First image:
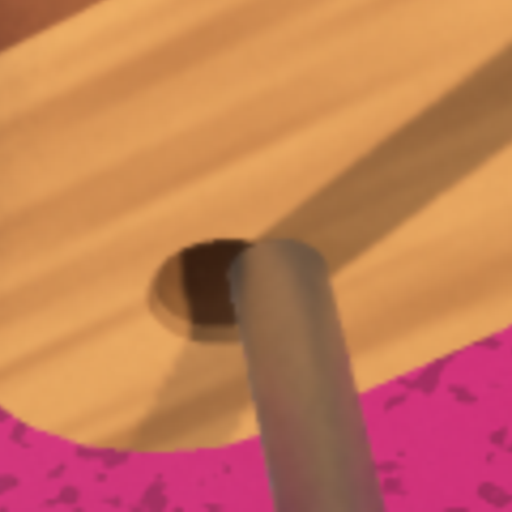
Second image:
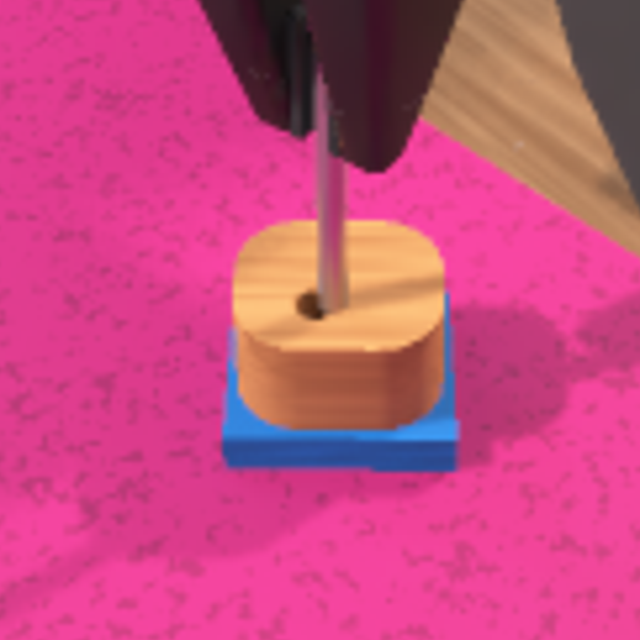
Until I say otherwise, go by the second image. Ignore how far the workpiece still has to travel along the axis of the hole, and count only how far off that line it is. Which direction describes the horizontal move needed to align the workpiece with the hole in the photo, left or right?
Left

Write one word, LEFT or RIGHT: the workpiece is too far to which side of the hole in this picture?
RIGHT

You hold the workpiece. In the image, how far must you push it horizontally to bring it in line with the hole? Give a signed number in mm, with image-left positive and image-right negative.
+2.6 mm
